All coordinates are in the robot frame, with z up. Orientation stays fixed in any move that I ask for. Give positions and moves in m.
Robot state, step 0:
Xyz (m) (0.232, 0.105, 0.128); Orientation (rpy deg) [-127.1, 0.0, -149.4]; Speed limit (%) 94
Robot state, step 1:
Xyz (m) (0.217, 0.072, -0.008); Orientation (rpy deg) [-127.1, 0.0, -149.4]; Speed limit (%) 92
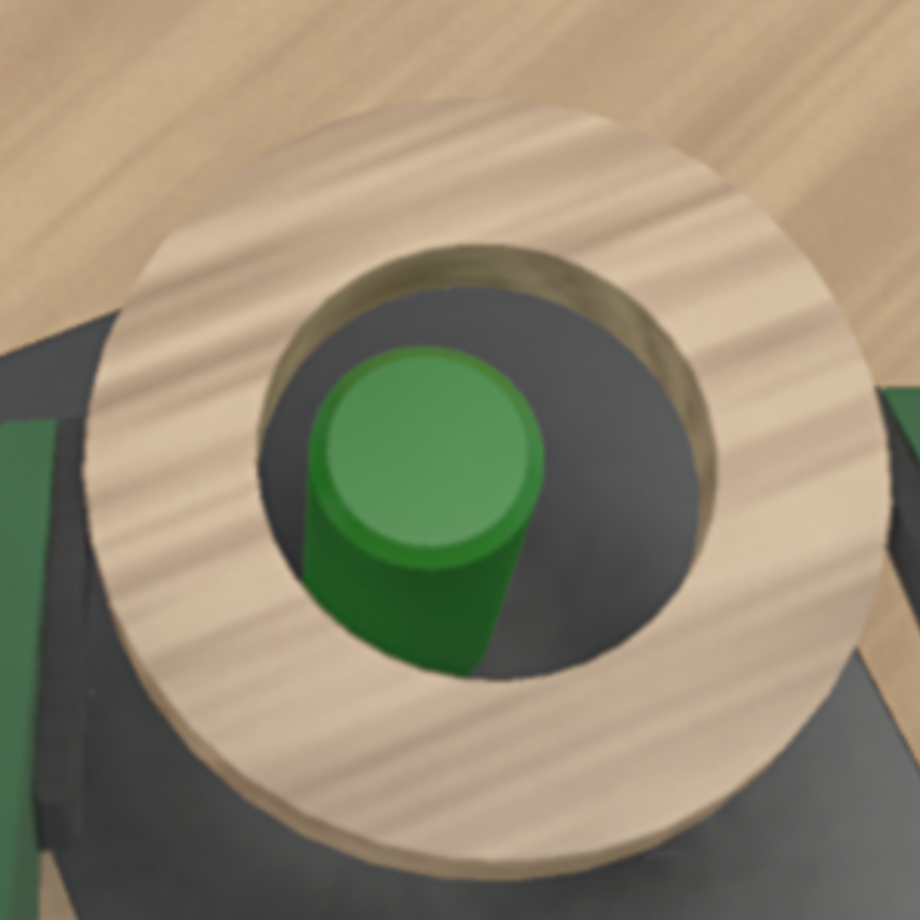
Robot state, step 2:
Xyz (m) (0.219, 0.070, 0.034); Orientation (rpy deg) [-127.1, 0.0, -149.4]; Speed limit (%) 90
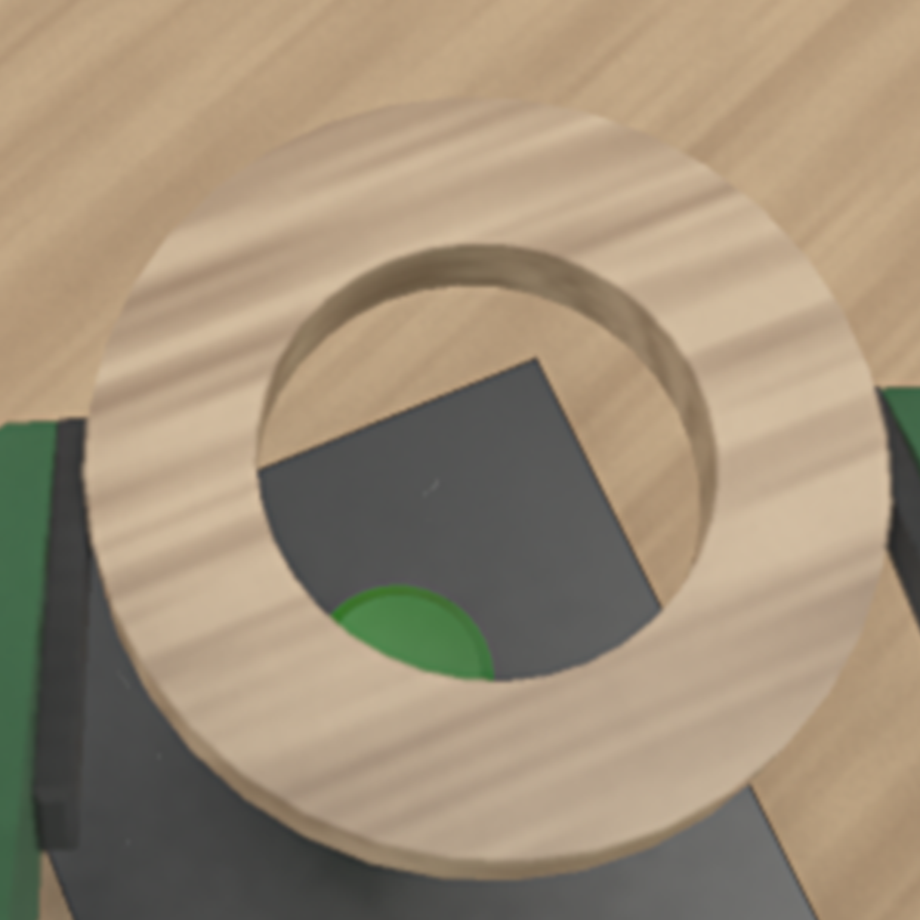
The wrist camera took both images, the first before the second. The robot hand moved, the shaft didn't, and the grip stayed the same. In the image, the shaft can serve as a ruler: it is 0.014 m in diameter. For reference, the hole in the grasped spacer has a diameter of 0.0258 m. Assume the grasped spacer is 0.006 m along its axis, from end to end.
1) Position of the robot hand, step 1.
(0.217, 0.072, -0.008)
